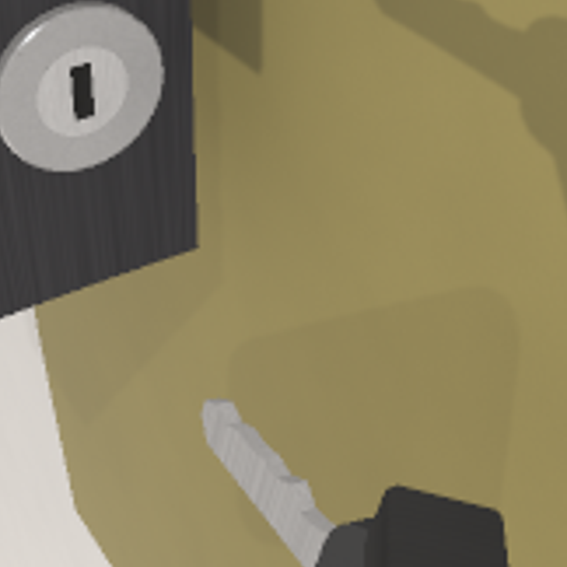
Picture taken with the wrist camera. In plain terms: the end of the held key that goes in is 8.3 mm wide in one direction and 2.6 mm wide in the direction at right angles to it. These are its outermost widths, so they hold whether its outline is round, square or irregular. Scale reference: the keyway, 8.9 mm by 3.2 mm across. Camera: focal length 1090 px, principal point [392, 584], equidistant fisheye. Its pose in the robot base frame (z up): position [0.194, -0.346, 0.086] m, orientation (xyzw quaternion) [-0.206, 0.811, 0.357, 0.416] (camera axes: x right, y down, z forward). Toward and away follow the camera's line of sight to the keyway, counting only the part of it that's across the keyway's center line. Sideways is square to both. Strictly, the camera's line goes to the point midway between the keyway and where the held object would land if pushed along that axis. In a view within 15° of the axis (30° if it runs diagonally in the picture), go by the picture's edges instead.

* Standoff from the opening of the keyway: 36.7 mm
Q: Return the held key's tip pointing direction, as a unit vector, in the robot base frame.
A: [1.00, -0.07, 0.00]
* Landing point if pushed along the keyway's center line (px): [107, 277]
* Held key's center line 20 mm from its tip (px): [282, 494]
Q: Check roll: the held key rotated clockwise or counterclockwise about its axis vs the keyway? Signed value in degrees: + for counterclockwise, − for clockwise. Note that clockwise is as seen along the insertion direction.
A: -16
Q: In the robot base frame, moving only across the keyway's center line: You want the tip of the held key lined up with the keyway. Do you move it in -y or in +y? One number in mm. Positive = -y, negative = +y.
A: 34.3
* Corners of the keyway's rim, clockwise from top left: [69, 67], [90, 62], [95, 115], [75, 121]
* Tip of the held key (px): [210, 406]
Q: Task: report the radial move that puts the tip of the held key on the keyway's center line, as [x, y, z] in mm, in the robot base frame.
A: [-2.5, -34.3, 0.9]
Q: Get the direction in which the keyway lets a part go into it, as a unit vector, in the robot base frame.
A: [1.00, -0.07, 0.00]
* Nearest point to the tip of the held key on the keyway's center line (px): [194, 202]
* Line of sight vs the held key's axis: 49°
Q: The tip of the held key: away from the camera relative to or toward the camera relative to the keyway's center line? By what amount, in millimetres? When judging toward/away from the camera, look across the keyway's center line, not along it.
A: 30.5 mm away
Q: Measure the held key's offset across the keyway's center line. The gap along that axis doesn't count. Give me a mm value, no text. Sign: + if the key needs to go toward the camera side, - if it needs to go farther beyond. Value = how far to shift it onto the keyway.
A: 30.5
